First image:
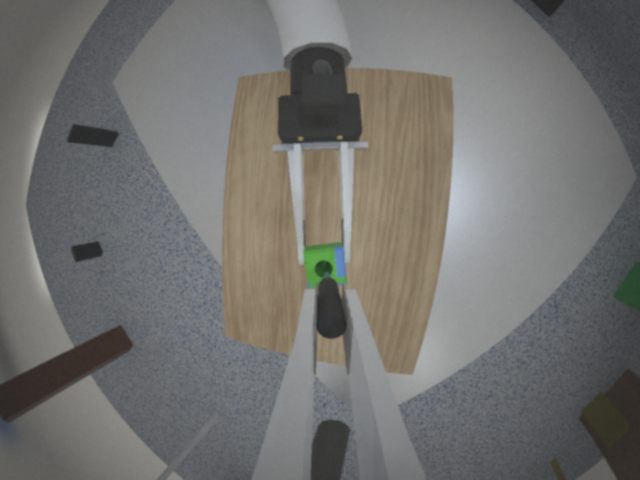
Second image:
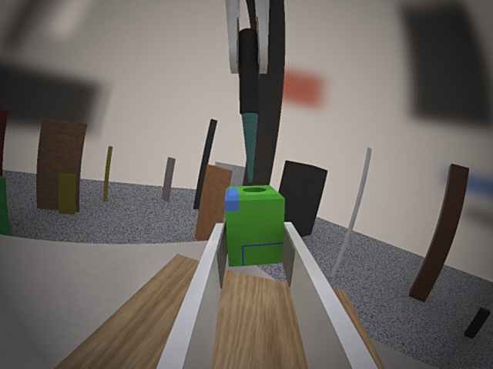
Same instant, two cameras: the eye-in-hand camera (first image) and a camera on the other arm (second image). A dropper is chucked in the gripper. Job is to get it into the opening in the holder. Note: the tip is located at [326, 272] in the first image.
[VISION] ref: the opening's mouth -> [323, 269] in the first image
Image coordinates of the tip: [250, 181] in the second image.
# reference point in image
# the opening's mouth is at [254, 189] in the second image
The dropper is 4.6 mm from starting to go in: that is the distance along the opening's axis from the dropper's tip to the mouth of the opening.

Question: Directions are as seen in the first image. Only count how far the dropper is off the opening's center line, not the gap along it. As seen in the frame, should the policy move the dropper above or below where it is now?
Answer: Above
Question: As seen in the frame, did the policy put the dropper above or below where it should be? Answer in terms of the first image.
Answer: Below
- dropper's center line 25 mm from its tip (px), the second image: [250, 139]
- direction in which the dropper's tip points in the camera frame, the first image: [0.01, -0.08, 1.00]
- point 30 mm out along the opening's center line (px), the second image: [253, 138]
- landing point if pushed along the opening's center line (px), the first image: [326, 271]
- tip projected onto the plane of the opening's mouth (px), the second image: [250, 189]
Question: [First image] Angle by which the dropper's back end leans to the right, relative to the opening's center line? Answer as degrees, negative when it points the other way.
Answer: 0
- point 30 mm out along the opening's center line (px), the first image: [324, 278]
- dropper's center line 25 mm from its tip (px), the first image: [327, 280]
